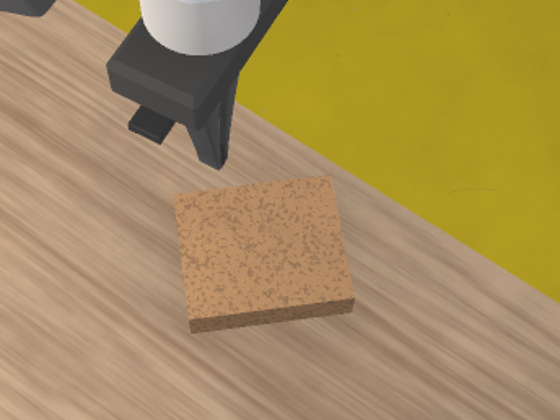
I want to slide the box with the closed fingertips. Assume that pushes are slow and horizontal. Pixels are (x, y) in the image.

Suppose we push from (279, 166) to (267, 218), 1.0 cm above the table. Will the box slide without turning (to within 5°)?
Yes.
